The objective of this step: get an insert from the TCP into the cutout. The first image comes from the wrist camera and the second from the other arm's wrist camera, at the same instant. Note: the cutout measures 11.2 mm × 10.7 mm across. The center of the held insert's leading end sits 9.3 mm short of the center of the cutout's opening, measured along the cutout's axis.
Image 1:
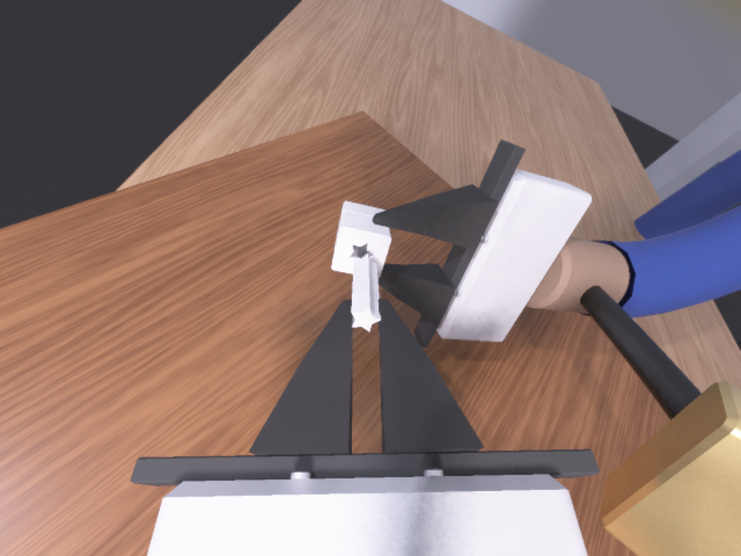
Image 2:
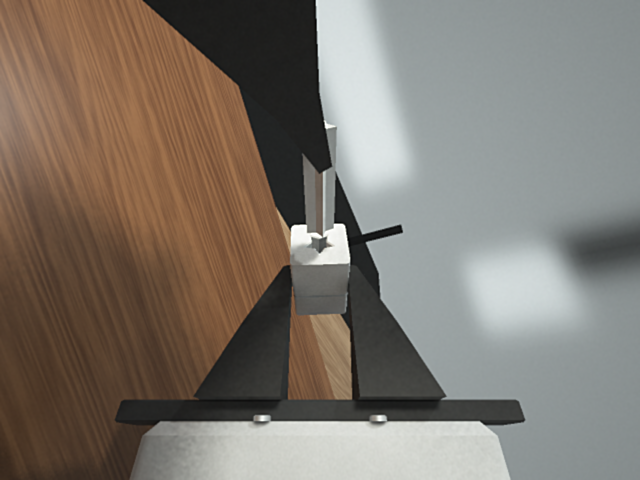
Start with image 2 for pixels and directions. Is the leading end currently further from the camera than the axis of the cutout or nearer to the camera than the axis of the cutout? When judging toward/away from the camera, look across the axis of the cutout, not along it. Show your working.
Image 2: leading end at (319, 228), cutout at (319, 243)
Image 1: leading end at (364, 264), cutout at (360, 253)
Let g be the gap along the axis, d the offset away from image 2's camera, and s the offset to the right in image 2
s ≈ 0.1 mm
In image 2 it looks 5.7 mm out along the axis: 0.73 g + 0.68 d = 5.7
In image 1 it looks 1.6 mm across the axis (right is positive): -0.97 d + 0.24 s = 1.6
Solving: g = 9.3 mm, d = -1.6 mm
Answer: Nearer
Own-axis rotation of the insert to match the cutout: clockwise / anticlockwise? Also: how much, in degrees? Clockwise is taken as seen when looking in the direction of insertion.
13° clockwise
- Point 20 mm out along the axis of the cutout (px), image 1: (360, 276)
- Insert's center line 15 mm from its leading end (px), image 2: (318, 195)
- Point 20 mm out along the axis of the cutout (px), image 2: (318, 202)
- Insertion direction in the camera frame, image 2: [0.01, 0.74, 0.67]
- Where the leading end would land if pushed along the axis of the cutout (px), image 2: (319, 245)
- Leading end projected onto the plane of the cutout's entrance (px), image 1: (364, 254)
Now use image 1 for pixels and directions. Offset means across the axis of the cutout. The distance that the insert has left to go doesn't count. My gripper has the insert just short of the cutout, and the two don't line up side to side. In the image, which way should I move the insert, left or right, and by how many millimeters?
Left, 1.6 mm
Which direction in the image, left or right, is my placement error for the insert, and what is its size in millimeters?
Right, 1.6 mm
